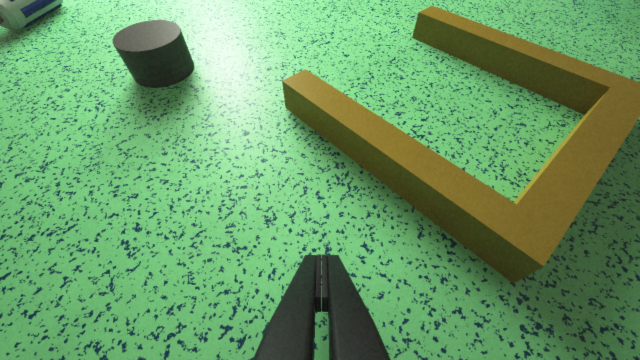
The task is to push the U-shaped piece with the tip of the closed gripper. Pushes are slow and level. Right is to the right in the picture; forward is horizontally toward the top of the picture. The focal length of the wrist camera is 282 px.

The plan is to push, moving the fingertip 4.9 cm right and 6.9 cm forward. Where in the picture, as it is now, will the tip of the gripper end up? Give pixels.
(422, 121)

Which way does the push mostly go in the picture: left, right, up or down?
up

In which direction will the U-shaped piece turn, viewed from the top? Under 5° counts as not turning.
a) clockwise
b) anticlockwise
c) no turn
a
